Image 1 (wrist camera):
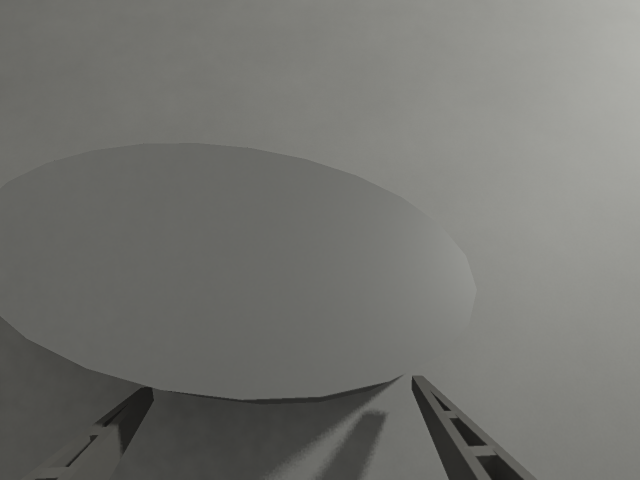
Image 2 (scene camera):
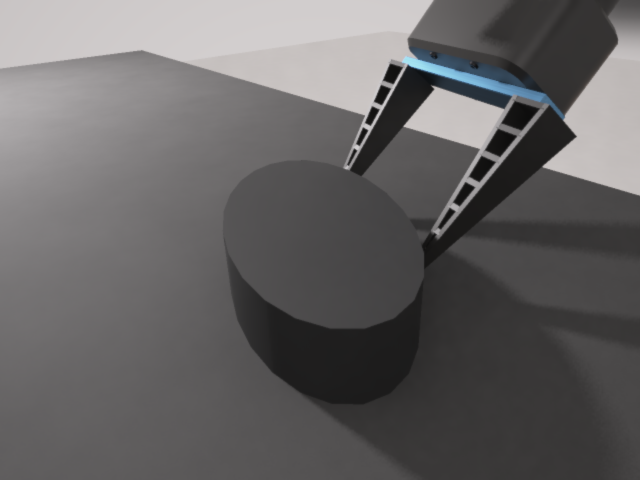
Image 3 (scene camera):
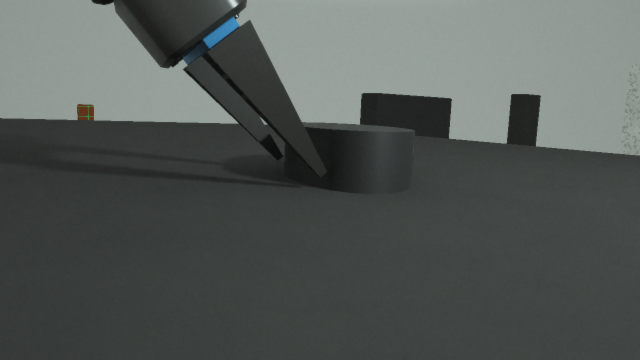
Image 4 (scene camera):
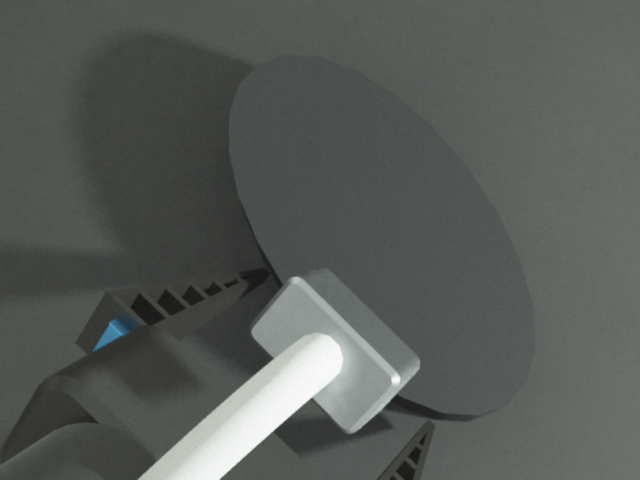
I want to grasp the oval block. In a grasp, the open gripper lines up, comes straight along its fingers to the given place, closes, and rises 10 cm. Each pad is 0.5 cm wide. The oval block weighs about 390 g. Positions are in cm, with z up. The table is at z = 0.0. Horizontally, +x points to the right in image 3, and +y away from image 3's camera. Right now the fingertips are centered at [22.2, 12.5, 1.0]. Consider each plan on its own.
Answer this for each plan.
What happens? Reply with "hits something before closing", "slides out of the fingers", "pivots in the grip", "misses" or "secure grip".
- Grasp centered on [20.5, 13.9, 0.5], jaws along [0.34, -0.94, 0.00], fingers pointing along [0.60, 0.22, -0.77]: misses
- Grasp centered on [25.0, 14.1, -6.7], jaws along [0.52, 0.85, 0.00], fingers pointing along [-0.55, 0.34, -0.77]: hits something before closing
